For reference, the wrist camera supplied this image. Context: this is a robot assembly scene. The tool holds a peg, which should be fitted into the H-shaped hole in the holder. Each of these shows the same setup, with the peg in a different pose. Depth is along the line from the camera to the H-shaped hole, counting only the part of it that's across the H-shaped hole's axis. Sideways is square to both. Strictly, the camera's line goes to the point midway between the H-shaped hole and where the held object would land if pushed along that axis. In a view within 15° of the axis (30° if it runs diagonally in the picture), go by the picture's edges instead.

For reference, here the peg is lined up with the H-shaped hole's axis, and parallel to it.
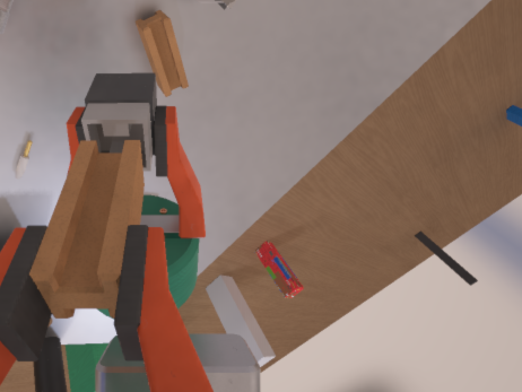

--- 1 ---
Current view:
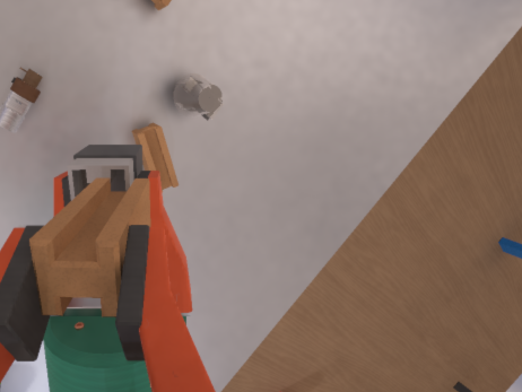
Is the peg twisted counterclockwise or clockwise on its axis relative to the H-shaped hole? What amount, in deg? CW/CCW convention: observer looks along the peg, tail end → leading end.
0 degrees

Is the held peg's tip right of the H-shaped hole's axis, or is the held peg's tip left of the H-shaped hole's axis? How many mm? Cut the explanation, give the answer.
11.5 mm right

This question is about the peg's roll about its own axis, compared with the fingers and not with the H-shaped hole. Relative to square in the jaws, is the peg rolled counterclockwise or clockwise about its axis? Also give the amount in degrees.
0 degrees
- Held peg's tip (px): [124, 202]
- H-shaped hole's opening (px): [100, 194]
